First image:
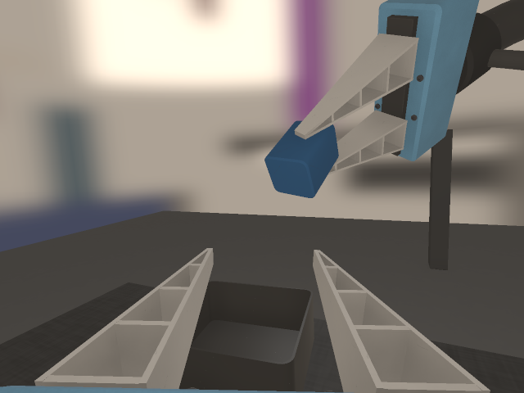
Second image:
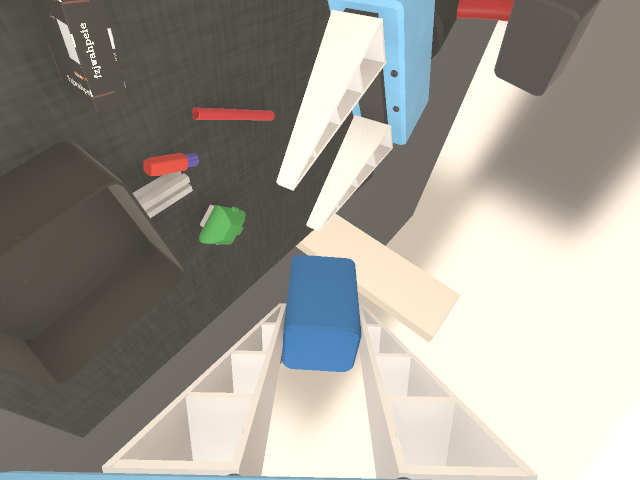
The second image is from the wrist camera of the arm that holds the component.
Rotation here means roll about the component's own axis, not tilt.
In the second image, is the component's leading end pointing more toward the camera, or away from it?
away
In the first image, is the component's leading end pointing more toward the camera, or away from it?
toward
